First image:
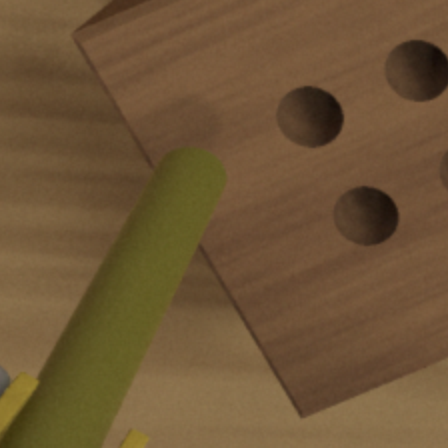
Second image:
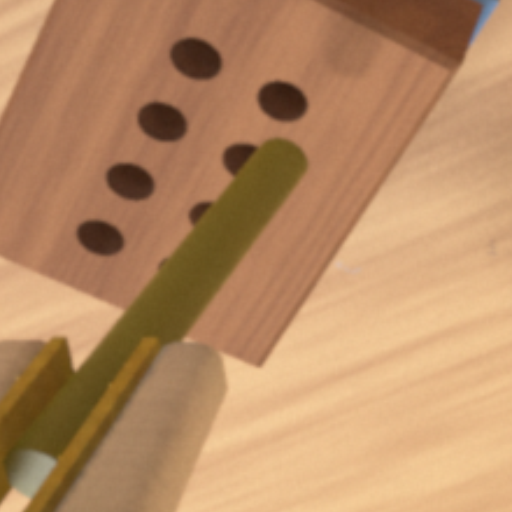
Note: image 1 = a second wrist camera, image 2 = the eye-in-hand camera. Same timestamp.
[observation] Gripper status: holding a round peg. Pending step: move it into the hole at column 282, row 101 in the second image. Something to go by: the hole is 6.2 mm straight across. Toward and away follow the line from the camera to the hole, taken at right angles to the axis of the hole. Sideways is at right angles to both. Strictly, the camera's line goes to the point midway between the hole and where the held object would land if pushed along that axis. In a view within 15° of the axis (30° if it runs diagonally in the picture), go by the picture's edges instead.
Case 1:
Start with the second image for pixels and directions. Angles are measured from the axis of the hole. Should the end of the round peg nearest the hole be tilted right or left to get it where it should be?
left
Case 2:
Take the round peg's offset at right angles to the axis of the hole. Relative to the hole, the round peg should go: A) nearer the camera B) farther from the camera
B
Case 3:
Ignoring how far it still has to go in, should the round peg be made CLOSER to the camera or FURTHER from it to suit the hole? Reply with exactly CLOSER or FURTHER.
FURTHER
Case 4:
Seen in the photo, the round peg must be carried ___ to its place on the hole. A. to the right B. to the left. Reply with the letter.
B
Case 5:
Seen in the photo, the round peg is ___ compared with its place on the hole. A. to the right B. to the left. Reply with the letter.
A
